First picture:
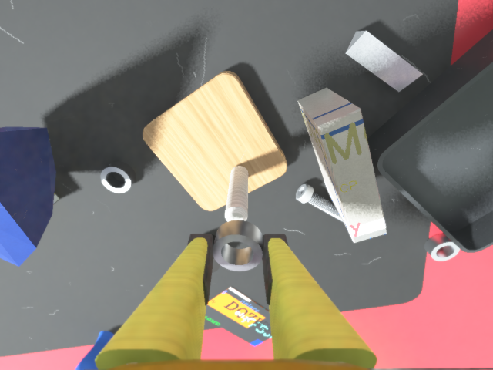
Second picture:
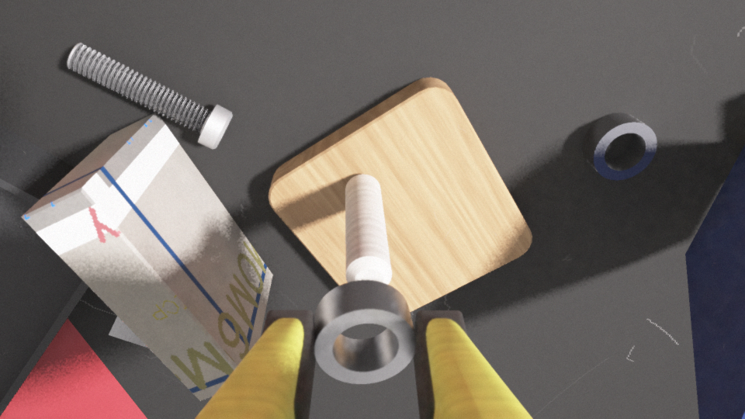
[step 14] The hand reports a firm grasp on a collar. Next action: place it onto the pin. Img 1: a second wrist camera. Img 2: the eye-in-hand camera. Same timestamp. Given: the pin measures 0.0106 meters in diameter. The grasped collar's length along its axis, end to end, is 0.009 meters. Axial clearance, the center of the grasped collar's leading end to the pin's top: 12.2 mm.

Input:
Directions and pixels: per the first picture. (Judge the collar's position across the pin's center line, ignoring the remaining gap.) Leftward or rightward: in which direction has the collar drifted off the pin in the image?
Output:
Rightward
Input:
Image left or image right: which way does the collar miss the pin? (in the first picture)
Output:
Image right
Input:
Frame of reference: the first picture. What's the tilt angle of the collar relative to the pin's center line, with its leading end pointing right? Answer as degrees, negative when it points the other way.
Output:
+3
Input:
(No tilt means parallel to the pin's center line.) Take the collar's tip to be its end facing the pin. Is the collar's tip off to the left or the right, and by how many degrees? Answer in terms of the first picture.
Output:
The right, 3°
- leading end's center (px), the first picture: (239, 237)
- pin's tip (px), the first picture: (236, 218)
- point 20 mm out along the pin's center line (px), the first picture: (233, 250)
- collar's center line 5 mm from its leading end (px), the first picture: (238, 246)
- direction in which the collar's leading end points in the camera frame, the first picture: [0.08, -0.50, 0.86]
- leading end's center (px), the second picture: (362, 316)
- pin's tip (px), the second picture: (369, 280)
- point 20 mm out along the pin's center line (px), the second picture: (373, 345)
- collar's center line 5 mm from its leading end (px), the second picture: (364, 334)
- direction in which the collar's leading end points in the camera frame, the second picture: [-0.10, -0.50, 0.86]
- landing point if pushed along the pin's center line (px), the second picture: (360, 279)
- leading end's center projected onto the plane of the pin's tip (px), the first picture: (240, 219)
